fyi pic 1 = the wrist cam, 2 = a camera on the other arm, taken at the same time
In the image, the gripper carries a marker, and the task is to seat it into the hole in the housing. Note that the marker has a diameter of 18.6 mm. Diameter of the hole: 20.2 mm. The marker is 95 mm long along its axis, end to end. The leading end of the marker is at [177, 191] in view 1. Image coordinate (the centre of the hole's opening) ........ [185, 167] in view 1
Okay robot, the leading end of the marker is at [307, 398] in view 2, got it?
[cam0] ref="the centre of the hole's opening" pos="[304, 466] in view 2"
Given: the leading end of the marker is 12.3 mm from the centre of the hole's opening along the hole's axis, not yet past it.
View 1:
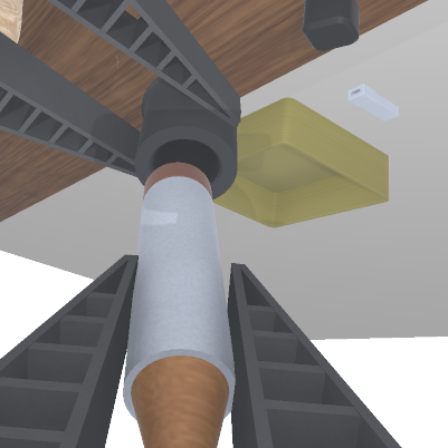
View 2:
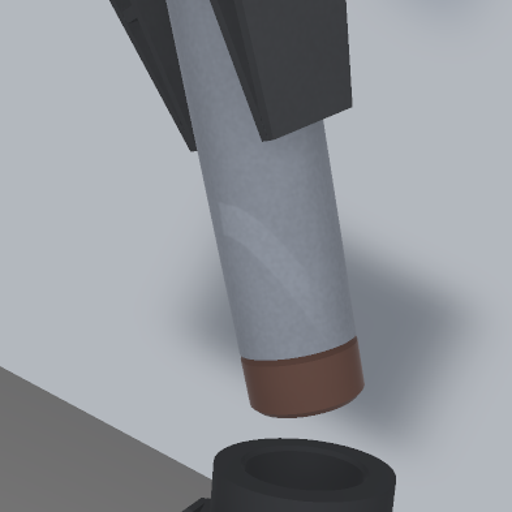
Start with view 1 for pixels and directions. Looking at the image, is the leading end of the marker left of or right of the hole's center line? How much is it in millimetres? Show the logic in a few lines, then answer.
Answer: Leading end at [177, 191], hole at [185, 167]
Gap along the axis ≈ 12.3 mm
Pushed straight in, it lands at [180, 162]
Its miss has a component of 5.6 px left
Scale that way ≈ 3.39 px/mm
Offset = 5.6 / 3.39 = 1.7 mm
Final answer: left, 1.7 mm
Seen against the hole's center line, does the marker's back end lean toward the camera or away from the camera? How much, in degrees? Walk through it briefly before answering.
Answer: If it were straight, the marker would be seen about 43° from end-on
It's seen about 28° from end-on
Its back end leans 43 - 28 = 15° toward the camera, so its leading end points away from the camera
Final answer: toward, 15°
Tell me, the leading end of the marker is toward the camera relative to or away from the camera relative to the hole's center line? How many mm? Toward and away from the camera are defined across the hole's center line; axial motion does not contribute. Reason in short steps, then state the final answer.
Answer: View 1: leading end at [177, 191], hole at [185, 167]
View 2: leading end at [307, 398], hole at [304, 466]
Let g be the gap along the axis, d the offset away from view 1's camera, and s the offset to the right in view 1
s ≈ -1.6 mm
In view 1 it looks 6.7 mm out along the axis: 0.65 g + 0.76 d + 0.01 s = 6.7
In view 2 it looks 10.8 mm out along the axis: 0.94 g + 0.19 d + 0.27 s = 10.8
Solving: g = 12.3 mm, d = -1.7 mm
Final answer: toward, 1.7 mm
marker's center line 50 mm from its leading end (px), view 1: [179, 310]
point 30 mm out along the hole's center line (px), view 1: [178, 244]
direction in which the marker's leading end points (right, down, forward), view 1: [-0.02, -0.38, 0.93]
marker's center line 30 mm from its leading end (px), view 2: [273, 210]
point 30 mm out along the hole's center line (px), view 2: [321, 287]
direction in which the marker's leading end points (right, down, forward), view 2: [0.18, 0.95, 0.27]
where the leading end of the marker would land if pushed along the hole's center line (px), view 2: [301, 470]
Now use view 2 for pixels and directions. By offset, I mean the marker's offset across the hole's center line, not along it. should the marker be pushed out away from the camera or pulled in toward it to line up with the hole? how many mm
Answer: pushed out away from the camera, 2.3 mm
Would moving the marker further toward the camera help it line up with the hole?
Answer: No
